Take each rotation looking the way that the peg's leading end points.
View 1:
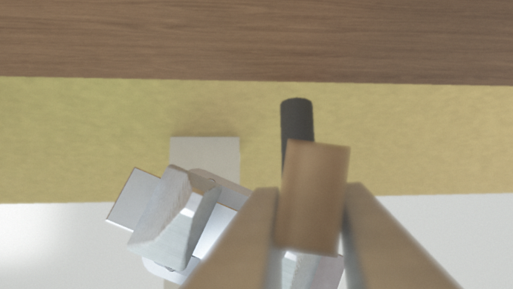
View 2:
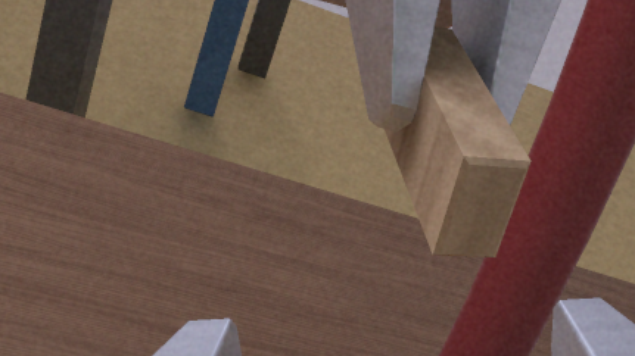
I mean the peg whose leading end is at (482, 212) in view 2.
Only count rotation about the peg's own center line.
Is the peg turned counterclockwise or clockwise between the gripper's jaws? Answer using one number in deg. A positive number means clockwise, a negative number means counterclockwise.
11

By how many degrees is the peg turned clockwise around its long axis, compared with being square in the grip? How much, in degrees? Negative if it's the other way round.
11
